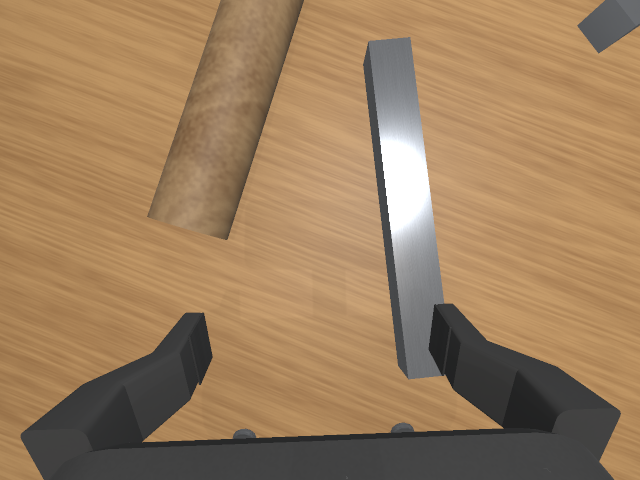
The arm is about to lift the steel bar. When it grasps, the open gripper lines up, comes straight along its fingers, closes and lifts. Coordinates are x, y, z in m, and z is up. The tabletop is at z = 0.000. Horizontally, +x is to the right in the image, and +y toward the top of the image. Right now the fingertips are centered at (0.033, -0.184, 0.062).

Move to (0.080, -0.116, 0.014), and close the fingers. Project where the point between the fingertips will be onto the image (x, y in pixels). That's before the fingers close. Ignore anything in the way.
(400, 193)

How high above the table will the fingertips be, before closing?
0.014 m

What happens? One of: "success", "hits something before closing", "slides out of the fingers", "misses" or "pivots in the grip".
success
